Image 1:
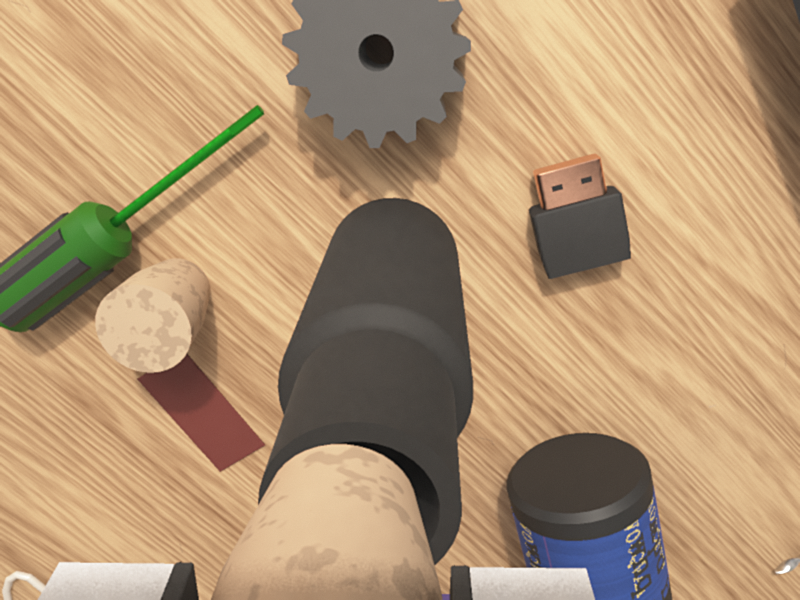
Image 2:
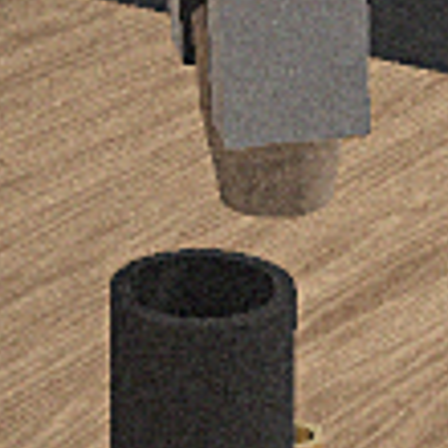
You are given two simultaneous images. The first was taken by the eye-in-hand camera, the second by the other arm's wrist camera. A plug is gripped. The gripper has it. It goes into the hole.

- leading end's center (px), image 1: (342, 505)
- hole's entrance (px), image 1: (359, 510)
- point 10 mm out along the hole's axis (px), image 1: (353, 556)
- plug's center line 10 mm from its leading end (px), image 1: (334, 564)
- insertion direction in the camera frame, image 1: [0.04, -0.38, 0.93]
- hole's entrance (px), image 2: (202, 286)
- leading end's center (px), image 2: (277, 194)
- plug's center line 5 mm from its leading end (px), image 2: (276, 166)
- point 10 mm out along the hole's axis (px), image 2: (202, 229)
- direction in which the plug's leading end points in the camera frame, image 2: [0.05, 0.97, 0.24]
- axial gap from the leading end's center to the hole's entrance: 14.9 mm
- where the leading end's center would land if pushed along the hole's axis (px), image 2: (276, 279)
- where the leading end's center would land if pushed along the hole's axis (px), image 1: (353, 439)
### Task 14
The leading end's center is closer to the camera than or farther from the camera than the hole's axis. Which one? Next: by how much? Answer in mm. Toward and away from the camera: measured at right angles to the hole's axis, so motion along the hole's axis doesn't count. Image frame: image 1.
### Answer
12.2 mm closer
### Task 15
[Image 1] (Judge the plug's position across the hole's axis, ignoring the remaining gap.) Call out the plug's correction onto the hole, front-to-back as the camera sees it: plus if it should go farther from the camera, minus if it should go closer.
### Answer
+12.2 mm
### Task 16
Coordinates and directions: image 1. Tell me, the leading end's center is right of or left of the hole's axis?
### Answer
left
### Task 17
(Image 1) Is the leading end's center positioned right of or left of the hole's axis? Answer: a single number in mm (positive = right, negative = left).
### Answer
-2.5
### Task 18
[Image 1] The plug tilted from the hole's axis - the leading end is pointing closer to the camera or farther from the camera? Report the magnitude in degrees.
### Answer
3° closer
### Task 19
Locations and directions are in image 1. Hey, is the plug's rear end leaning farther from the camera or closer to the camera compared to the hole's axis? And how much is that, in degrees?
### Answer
3° farther
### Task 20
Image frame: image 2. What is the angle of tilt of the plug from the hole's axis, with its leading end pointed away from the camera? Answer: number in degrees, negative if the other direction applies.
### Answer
2
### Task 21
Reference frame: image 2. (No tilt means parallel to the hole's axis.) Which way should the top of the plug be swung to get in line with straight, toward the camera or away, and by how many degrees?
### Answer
Away from the camera, 2°
